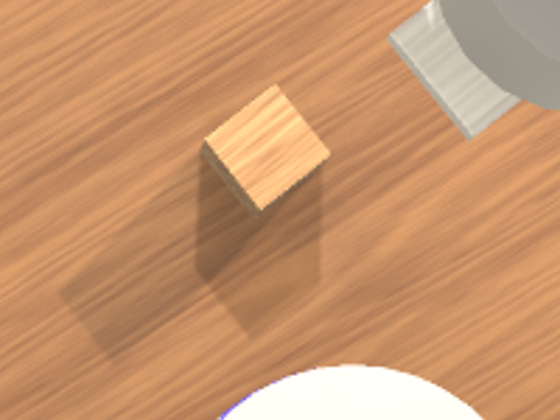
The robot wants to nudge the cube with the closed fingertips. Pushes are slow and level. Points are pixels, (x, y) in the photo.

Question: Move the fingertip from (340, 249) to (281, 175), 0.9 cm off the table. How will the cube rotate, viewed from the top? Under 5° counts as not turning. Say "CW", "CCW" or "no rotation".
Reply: no rotation
